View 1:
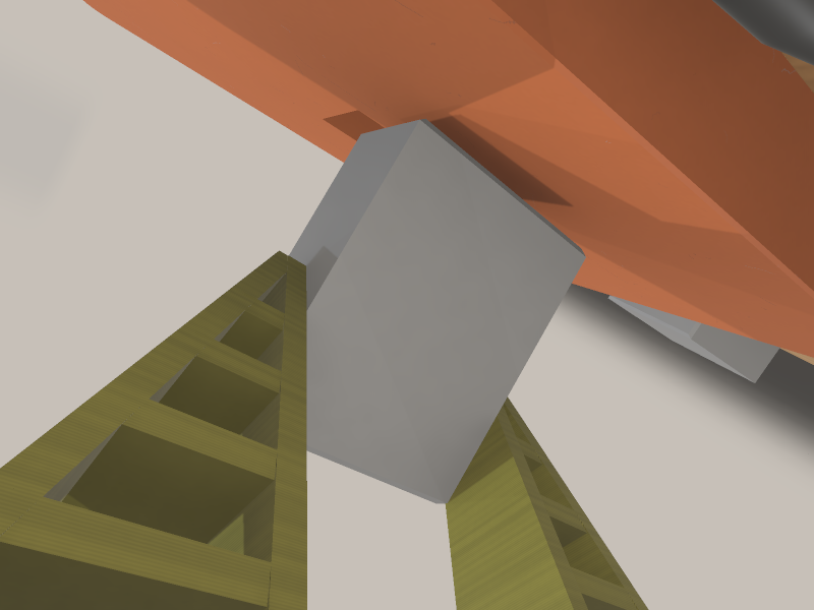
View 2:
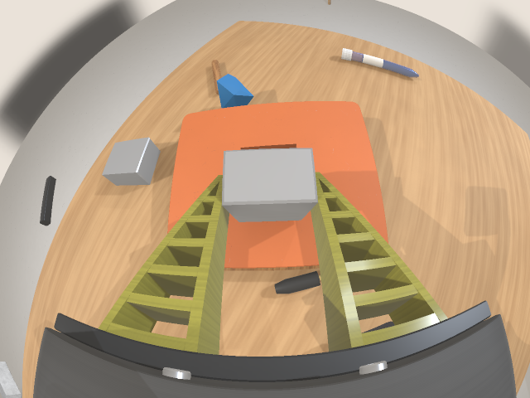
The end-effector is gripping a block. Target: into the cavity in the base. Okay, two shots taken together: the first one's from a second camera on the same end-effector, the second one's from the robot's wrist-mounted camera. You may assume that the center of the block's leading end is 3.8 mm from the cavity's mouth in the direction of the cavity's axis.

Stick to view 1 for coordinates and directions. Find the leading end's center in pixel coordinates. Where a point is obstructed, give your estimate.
(474, 189)
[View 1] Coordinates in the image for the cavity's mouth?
(415, 165)
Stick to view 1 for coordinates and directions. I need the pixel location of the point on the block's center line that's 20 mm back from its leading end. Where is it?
(410, 300)
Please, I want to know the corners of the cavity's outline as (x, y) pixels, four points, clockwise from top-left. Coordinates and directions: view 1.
(322, 118), (358, 110), (511, 213), (455, 204)
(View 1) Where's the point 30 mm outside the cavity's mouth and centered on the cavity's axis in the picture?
(345, 298)
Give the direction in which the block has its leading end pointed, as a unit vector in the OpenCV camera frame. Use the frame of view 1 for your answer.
[0.50, -0.86, 0.05]
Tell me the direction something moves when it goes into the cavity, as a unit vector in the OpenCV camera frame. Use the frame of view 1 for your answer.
[0.46, -0.88, -0.03]
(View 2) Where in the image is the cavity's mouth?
(268, 161)
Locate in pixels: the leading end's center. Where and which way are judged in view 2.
(269, 202)
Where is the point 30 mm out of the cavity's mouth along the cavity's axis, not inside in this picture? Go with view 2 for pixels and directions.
(263, 134)
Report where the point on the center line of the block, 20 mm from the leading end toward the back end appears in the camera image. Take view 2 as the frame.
(269, 192)
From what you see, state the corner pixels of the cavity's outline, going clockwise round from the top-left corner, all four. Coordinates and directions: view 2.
(240, 147), (296, 143), (299, 177), (239, 180)
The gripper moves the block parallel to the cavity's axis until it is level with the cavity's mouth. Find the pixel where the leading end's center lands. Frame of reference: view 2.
(270, 204)
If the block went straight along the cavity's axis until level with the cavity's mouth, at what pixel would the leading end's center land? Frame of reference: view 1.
(485, 167)
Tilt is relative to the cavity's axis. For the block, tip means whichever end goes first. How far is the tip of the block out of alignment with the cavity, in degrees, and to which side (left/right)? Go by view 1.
3 degrees, right
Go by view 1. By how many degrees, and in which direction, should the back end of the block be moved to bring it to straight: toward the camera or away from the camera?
4°, away from the camera
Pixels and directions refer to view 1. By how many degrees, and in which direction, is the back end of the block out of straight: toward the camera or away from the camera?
4°, toward the camera
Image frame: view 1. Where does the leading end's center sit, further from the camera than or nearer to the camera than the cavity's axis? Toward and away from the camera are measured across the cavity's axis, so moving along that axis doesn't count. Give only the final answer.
nearer
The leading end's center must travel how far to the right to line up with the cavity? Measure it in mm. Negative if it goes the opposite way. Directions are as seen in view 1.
-11
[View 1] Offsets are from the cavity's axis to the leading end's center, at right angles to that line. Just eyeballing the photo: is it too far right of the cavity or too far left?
It's too far right.
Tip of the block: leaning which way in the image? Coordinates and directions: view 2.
Left
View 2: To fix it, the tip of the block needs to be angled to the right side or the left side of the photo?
It needs to be angled to the right side.
